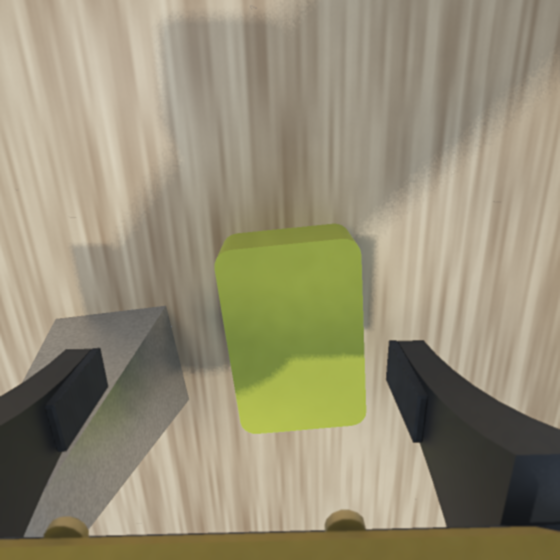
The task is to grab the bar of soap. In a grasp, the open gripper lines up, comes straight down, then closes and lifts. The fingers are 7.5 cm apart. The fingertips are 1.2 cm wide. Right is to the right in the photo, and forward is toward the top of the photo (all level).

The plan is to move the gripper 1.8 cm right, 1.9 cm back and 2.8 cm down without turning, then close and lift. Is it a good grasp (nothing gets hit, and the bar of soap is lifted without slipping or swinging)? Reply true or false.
false
